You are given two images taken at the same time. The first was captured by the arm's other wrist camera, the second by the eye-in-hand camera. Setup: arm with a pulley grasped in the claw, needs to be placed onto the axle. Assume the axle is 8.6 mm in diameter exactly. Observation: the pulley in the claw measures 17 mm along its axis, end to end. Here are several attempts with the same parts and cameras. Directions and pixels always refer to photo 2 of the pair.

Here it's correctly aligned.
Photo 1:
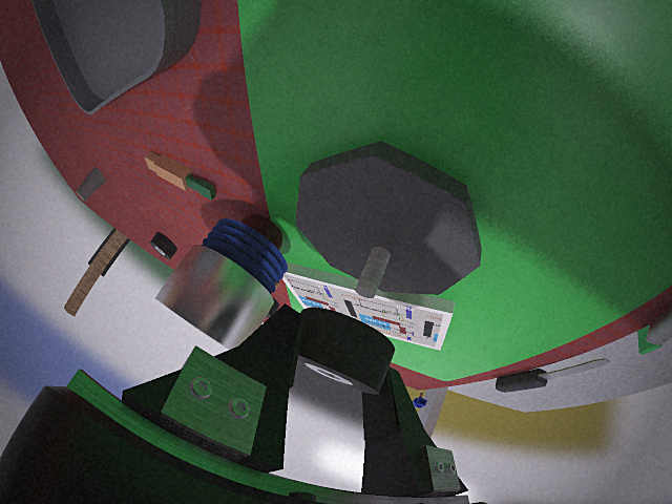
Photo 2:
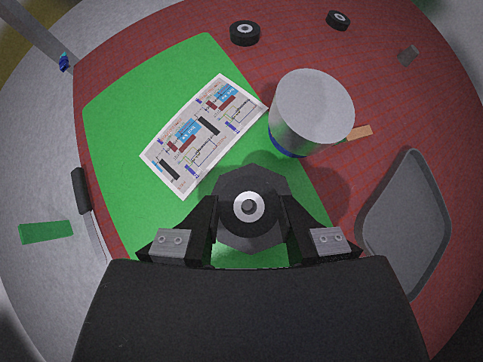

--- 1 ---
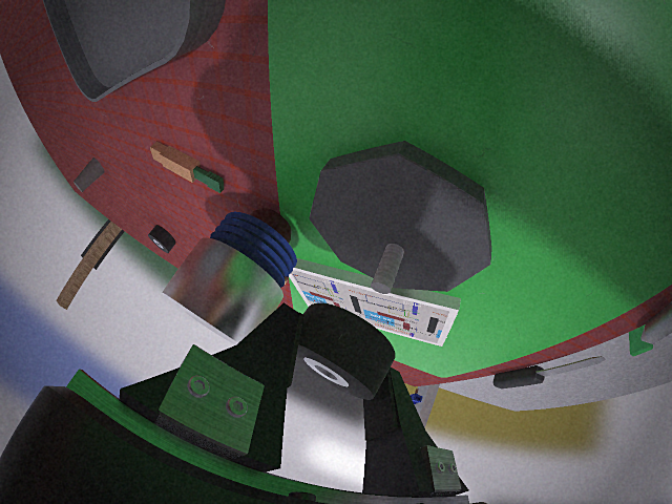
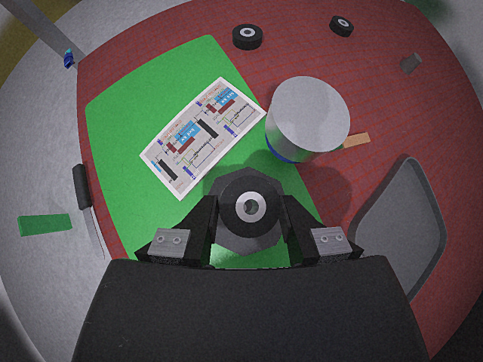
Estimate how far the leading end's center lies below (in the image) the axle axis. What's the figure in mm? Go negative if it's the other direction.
-2.6

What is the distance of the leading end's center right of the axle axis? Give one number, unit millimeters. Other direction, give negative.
3.1

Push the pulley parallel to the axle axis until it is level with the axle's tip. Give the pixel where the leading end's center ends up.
[244, 204]

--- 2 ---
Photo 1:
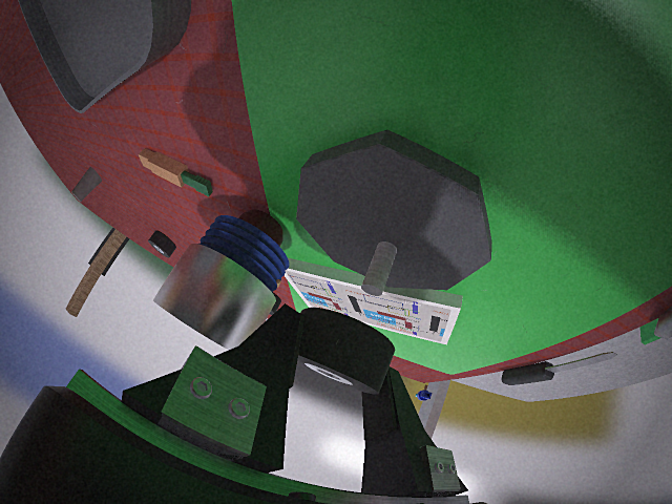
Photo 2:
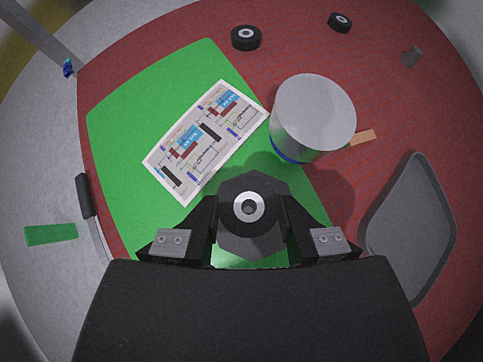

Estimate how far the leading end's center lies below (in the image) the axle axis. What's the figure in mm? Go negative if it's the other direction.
-5.4

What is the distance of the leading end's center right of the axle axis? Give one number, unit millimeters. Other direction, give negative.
-0.2

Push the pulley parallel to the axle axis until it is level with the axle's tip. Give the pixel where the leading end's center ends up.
[247, 205]
